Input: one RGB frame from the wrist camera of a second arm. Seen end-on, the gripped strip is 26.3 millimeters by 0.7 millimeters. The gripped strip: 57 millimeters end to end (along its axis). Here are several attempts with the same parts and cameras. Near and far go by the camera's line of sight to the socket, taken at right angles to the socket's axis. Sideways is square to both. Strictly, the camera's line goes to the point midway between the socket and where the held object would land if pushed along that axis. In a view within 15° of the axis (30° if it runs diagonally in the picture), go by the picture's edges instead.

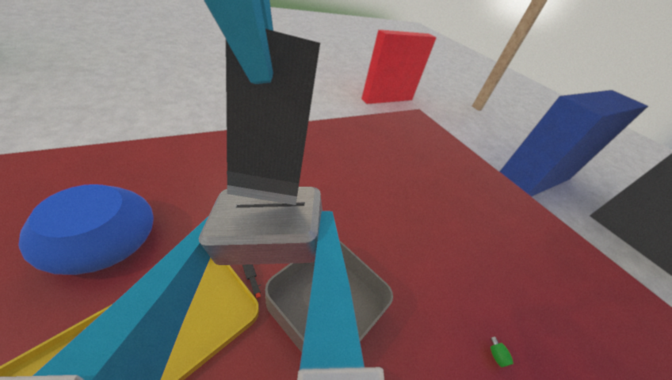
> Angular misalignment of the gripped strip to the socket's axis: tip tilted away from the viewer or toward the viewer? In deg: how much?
Toward, 6.3°

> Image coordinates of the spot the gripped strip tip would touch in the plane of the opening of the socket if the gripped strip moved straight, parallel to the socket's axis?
x=264, y=205

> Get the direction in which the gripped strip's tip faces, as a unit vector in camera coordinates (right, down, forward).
[-0.22, 0.83, 0.50]

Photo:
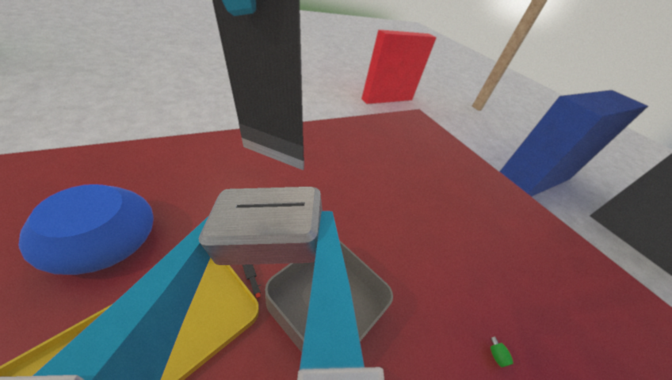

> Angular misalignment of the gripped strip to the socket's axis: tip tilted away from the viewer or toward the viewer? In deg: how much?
Away, 2.5°

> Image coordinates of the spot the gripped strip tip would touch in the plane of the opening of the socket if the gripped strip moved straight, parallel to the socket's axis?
x=282, y=194

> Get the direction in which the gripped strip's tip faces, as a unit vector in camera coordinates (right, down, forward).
[-0.09, 0.71, 0.70]

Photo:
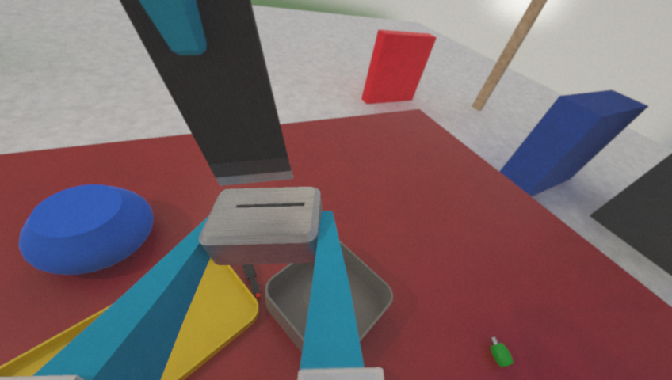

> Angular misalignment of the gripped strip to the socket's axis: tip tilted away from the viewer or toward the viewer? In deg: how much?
Away, 2.7°

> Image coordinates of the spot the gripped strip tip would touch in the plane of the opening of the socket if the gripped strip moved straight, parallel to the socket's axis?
x=265, y=206

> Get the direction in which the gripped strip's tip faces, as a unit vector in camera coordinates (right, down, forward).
[0.03, 0.67, 0.74]

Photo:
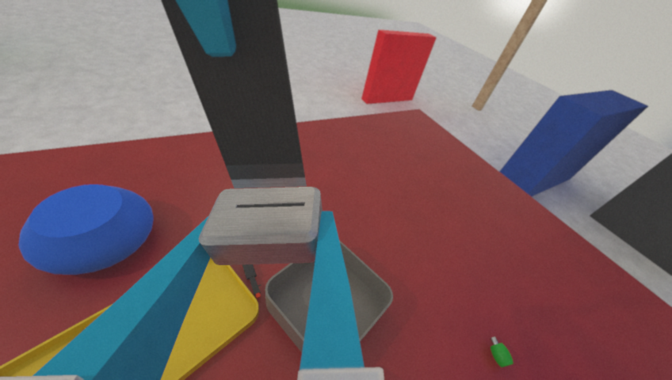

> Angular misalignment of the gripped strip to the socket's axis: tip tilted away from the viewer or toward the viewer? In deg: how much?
Toward, 3.6°

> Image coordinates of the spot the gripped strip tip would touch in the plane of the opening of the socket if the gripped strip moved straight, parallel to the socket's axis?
x=277, y=207

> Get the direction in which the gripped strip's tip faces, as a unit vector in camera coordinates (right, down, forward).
[0.03, 0.76, 0.65]

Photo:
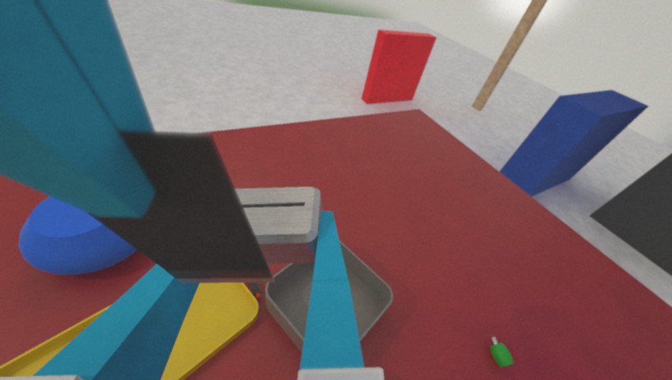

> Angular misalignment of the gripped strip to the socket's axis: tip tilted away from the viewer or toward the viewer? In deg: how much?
Away, 11.5°

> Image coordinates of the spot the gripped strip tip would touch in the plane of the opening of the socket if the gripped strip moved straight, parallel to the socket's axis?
x=233, y=287

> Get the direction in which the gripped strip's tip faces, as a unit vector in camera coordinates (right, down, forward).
[-0.08, 0.58, 0.81]

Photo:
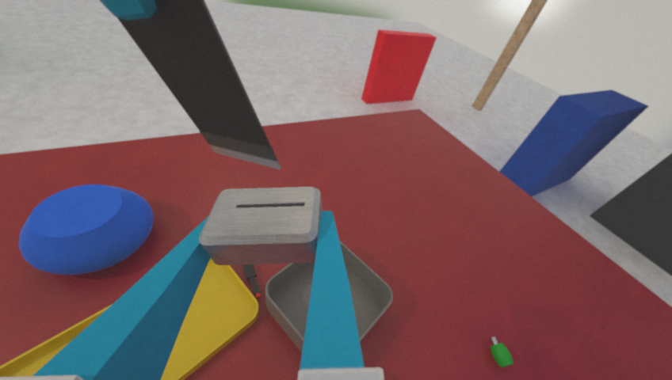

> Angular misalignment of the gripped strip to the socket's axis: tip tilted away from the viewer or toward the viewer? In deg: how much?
Away, 9.1°

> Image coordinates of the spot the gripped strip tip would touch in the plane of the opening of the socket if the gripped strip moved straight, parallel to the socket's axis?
x=263, y=207

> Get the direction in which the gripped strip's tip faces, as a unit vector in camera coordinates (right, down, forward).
[0.09, 0.55, 0.83]

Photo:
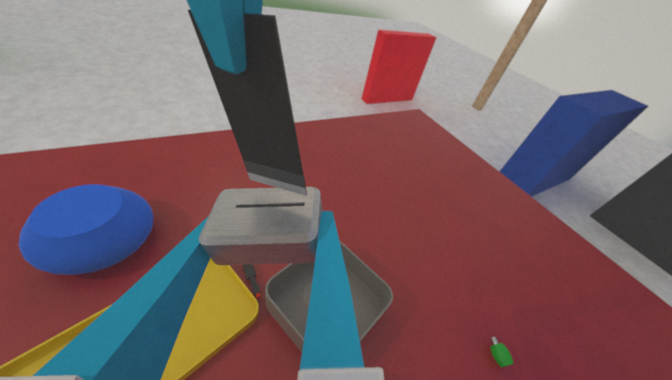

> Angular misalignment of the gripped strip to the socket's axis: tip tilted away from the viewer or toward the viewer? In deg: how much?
0.0°

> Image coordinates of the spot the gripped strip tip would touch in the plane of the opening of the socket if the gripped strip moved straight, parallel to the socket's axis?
x=280, y=198

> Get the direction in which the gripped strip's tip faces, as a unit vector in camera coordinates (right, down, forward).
[0.02, 0.71, 0.70]

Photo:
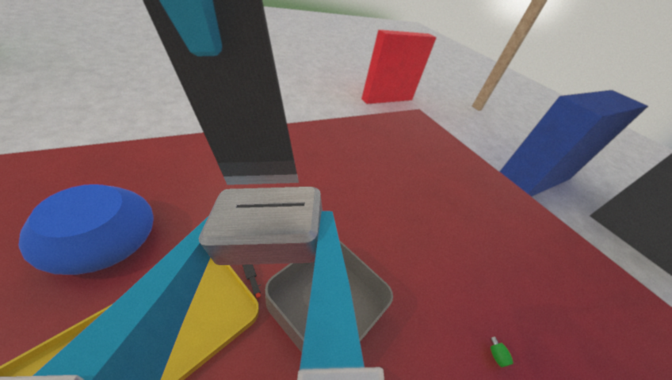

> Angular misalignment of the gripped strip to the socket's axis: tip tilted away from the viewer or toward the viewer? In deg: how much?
0.0°

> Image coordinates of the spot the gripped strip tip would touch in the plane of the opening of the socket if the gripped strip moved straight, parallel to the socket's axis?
x=270, y=204

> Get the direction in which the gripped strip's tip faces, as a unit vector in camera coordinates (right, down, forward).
[0.02, 0.71, 0.70]
